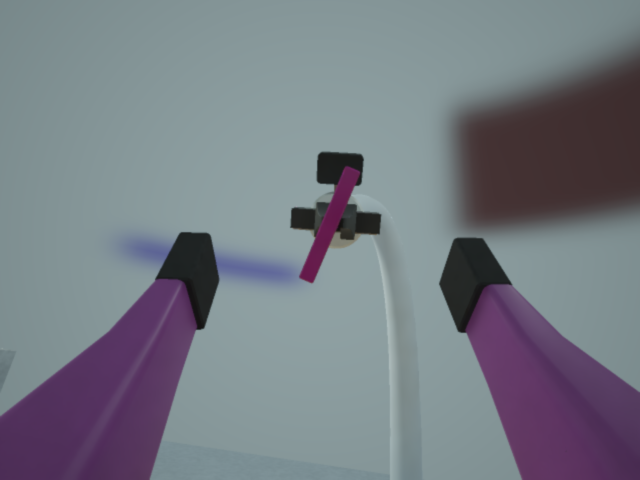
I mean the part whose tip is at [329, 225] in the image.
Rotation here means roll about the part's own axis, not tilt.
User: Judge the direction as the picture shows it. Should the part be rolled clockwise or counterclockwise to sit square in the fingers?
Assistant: counterclockwise
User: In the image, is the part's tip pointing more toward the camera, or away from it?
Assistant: toward
